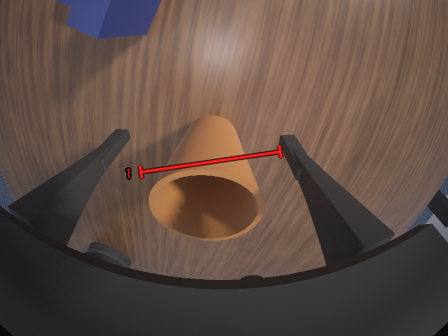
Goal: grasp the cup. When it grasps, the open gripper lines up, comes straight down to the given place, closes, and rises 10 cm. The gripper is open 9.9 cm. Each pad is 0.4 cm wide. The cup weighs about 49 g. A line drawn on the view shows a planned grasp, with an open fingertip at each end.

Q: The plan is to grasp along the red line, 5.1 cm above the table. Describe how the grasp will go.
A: It's held firmly, and lifts cleanly.
